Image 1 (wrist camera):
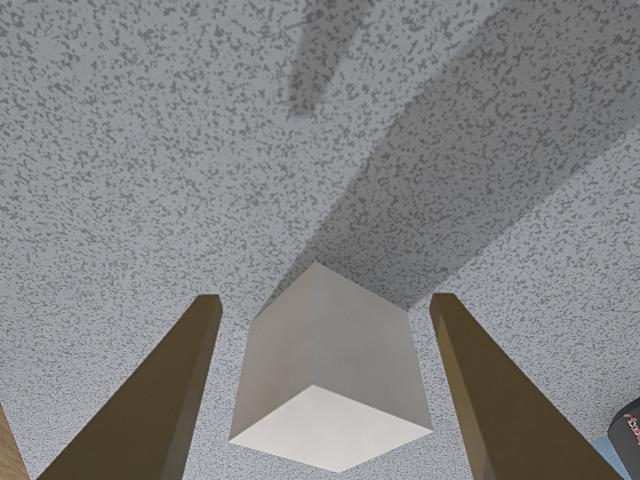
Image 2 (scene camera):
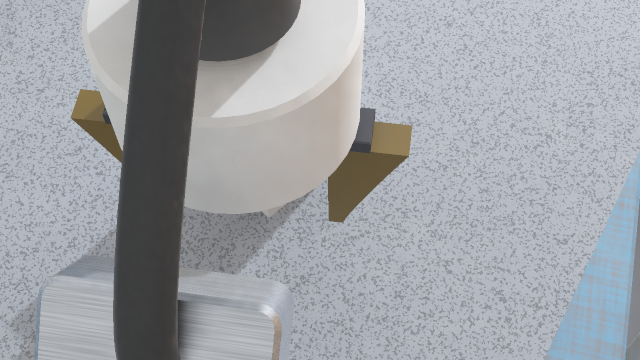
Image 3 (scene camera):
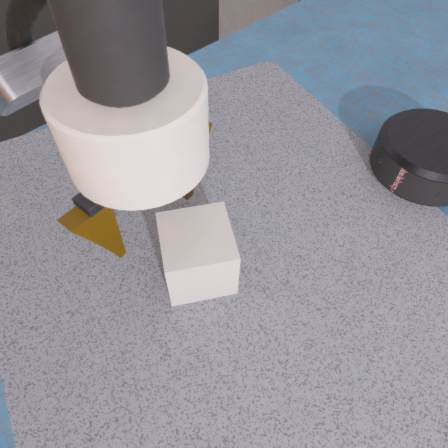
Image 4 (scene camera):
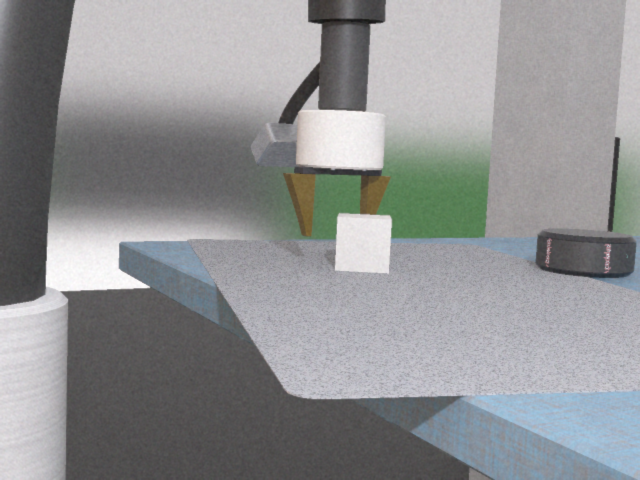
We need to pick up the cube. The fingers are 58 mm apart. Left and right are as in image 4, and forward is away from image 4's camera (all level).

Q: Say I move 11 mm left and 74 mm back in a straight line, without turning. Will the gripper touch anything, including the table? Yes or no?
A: Yes
